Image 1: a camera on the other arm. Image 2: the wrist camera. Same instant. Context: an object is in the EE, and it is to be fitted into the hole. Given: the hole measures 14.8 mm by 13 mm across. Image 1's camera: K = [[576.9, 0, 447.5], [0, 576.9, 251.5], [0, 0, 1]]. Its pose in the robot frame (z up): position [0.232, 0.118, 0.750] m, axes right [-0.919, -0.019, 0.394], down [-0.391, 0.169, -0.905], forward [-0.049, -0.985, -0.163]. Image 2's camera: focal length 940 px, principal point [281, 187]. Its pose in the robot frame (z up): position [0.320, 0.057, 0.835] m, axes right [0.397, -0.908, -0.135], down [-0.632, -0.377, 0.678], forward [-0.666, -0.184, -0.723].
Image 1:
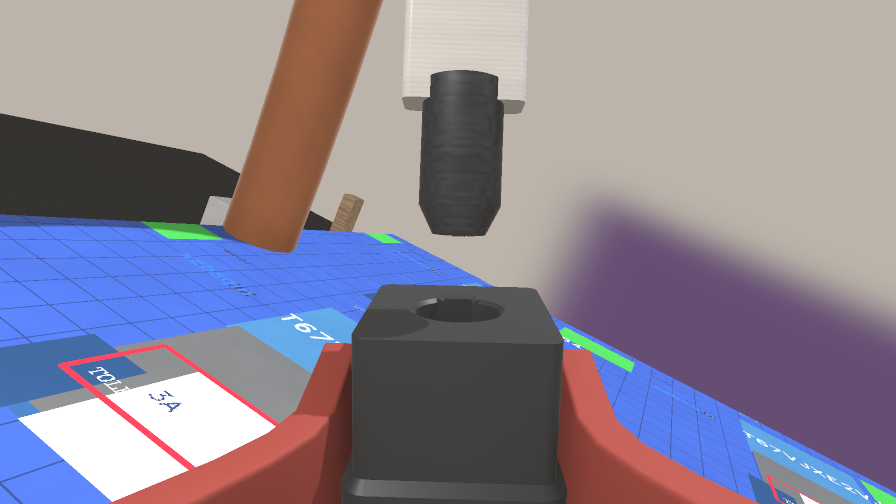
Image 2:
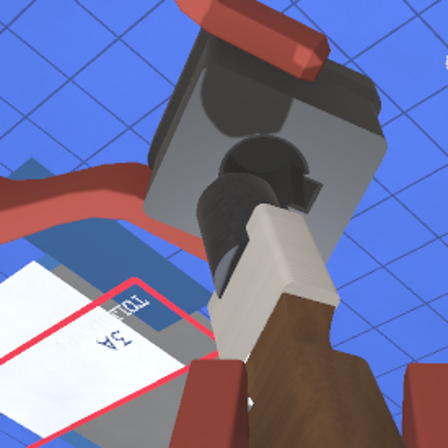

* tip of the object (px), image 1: [458, 234]
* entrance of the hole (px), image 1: [457, 308]
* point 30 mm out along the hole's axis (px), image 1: [462, 103]
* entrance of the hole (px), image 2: [264, 177]
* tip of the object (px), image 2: [232, 195]
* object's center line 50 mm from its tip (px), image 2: [315, 444]
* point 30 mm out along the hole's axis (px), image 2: [265, 269]
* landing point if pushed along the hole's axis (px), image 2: [234, 164]
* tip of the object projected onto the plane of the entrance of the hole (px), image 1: [456, 318]
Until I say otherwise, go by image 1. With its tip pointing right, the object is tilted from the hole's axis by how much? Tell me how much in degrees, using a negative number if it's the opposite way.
-1
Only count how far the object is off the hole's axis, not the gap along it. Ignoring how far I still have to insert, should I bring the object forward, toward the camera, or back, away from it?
I should bring it back.
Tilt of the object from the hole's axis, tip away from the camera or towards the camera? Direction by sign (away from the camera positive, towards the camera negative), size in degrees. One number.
-12
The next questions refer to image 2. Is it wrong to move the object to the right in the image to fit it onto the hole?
No
